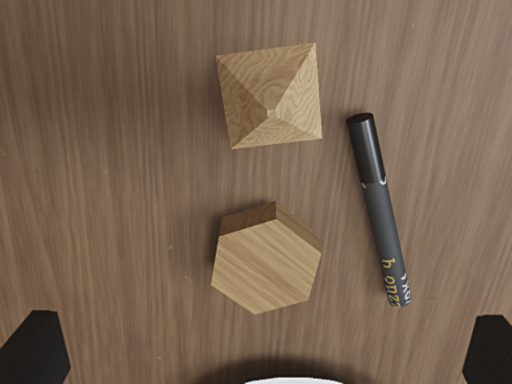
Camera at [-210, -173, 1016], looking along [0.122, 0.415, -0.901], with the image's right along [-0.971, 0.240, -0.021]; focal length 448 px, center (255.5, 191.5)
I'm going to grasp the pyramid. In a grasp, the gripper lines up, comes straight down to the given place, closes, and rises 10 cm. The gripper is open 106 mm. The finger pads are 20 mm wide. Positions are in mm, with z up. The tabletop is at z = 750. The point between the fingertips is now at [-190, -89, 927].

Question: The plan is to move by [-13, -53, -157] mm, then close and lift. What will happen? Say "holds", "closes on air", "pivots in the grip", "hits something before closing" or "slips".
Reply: closes on air
